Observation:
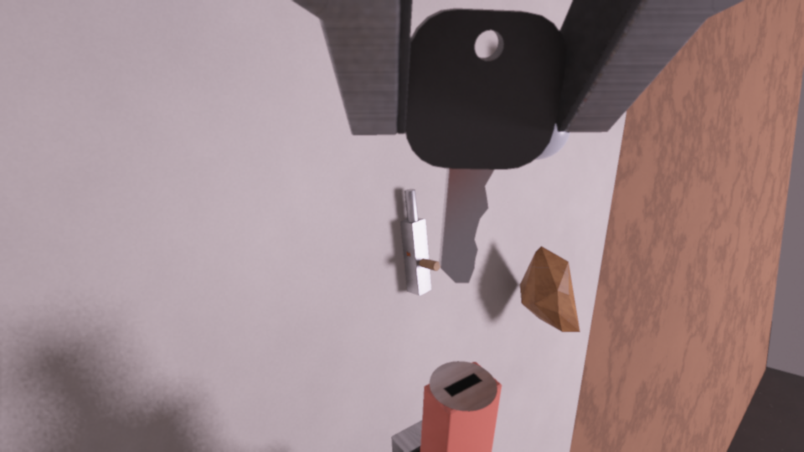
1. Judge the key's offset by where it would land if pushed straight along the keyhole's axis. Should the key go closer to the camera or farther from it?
Farther
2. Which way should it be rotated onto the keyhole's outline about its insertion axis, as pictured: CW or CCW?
CCW
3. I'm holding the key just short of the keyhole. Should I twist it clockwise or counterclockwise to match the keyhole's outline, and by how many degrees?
Counterclockwise, 31 degrees.
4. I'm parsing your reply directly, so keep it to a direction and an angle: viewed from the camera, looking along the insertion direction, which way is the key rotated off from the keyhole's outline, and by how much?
clockwise 31°
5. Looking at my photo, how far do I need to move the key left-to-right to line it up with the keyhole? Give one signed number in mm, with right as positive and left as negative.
+2 mm
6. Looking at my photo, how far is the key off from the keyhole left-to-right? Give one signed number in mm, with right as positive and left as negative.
-2 mm
